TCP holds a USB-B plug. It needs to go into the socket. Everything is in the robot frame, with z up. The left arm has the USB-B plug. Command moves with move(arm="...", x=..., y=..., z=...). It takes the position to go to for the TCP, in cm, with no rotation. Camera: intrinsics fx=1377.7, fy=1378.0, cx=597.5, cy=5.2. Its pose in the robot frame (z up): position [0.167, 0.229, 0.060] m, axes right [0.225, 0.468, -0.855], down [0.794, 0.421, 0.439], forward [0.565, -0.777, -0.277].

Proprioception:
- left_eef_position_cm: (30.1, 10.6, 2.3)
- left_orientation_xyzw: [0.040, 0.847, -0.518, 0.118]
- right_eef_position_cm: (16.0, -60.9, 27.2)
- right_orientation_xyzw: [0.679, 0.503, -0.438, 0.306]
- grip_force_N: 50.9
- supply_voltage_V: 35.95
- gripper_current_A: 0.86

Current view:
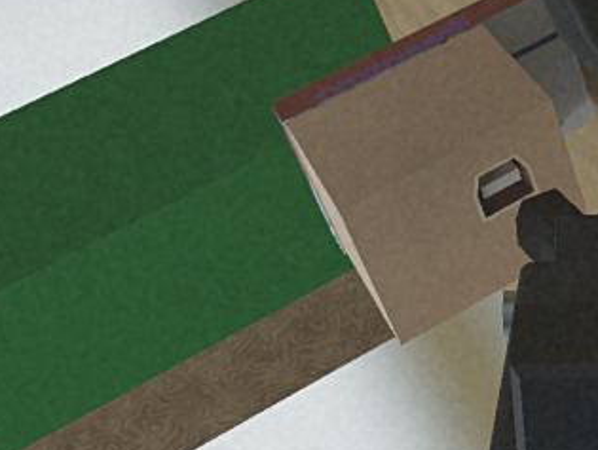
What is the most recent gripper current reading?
0.86 A
